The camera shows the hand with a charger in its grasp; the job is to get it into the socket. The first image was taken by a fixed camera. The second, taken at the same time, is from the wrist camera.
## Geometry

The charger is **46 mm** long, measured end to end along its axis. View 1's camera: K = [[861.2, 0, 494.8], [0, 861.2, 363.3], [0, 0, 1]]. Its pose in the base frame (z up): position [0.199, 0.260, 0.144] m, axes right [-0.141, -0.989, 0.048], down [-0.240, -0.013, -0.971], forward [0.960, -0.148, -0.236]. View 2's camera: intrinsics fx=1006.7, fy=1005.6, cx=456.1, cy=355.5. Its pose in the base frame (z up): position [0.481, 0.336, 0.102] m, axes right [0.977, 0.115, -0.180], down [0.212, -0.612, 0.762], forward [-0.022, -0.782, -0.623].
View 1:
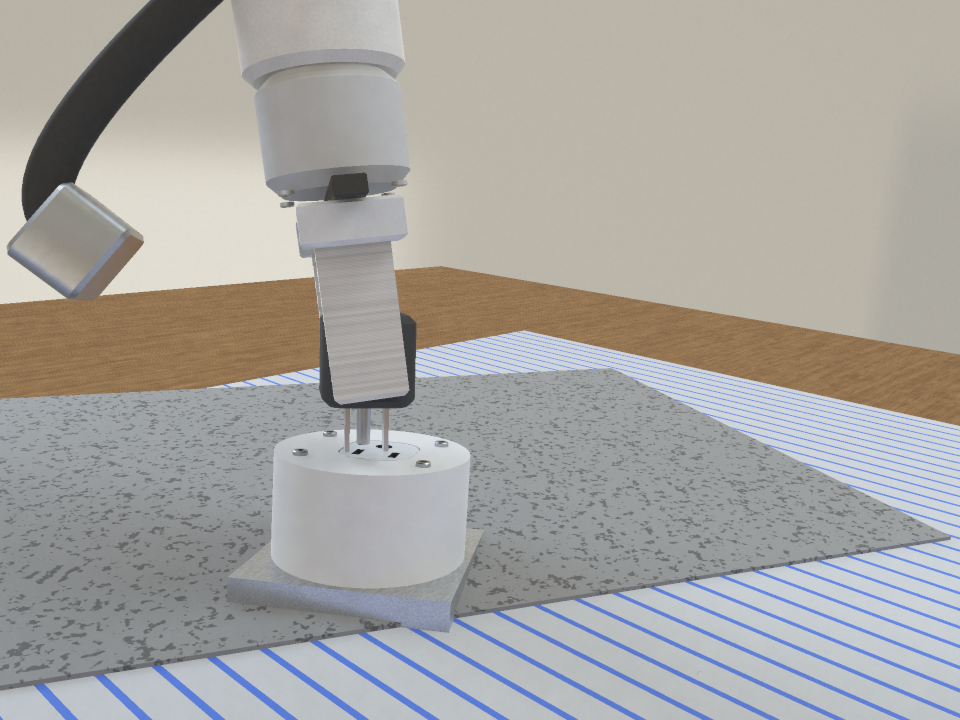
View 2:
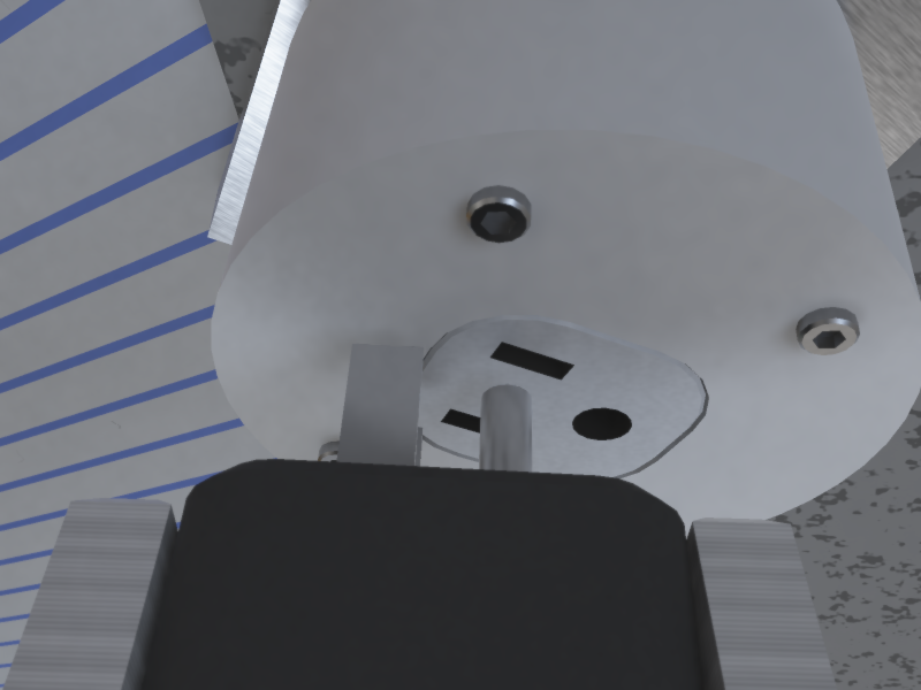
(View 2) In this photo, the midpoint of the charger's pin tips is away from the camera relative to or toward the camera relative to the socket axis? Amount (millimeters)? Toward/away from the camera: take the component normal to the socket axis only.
6.6 mm toward
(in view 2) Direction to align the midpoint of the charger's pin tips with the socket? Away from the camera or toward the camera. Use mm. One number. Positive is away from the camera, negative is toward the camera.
6.6
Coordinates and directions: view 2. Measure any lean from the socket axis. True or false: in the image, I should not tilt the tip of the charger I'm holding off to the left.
True
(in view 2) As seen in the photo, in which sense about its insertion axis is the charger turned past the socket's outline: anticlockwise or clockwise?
anticlockwise
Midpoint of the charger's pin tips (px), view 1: (364, 447)
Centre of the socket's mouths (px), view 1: (379, 450)
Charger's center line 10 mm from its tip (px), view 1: (365, 418)
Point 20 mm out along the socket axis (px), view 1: (382, 394)
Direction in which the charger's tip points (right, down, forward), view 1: [-0.03, 0.99, 0.10]
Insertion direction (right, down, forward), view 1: [-0.06, 0.99, 0.13]
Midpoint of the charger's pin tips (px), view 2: (444, 392)
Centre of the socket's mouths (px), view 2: (550, 408)
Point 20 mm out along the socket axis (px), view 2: (545, 594)
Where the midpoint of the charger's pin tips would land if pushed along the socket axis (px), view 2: (447, 363)
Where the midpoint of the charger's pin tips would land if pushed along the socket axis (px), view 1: (364, 457)
